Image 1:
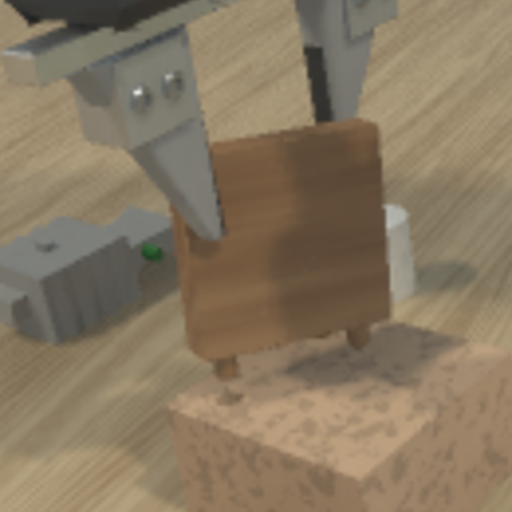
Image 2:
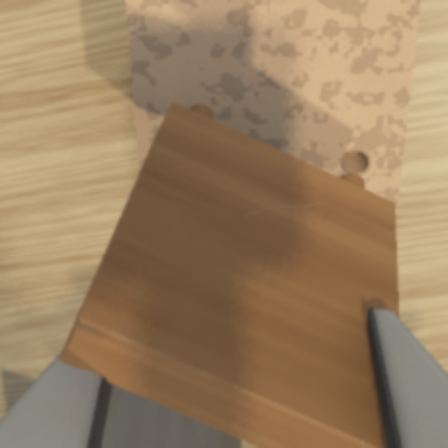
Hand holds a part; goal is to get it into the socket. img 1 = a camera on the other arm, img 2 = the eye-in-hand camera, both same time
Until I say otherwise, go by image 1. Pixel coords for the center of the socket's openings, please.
[277, 363]

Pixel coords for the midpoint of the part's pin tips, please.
[294, 360]

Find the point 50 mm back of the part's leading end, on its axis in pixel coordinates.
[272, 141]

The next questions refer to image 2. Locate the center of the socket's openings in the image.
[274, 164]

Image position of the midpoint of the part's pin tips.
[277, 147]

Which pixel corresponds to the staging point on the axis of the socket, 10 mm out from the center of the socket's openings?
[276, 198]

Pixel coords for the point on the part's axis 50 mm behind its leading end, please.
[229, 402]

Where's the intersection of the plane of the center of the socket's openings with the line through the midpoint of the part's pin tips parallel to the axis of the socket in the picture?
[276, 139]

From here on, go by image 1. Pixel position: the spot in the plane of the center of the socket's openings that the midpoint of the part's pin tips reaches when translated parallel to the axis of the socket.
[296, 370]

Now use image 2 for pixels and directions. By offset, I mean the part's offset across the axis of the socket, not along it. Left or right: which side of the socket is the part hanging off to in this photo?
right

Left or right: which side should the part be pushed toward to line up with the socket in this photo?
left

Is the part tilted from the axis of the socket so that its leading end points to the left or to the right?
right

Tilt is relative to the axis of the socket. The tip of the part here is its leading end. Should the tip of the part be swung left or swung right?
It should be swung left.

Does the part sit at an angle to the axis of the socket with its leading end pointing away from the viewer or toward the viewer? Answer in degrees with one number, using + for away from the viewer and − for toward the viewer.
-3

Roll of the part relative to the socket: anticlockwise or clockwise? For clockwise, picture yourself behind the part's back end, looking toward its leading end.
clockwise

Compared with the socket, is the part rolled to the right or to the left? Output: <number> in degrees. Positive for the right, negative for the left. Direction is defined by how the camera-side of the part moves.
24

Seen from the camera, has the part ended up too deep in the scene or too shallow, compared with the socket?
Too shallow

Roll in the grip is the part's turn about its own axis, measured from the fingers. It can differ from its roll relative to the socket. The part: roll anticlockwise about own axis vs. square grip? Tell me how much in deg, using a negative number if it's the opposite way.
-23
